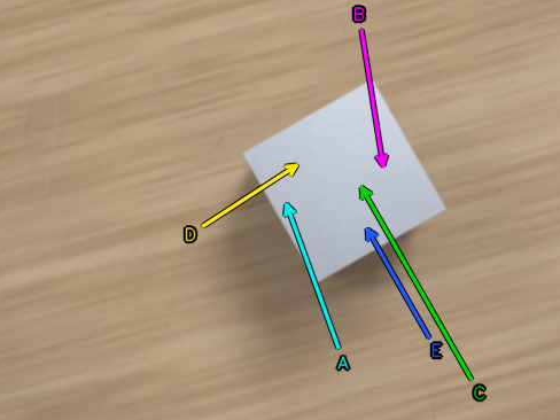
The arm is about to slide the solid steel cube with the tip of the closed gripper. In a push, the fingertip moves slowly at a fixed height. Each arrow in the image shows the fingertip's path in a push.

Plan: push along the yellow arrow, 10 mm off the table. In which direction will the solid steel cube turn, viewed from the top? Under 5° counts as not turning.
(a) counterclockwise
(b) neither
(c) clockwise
c
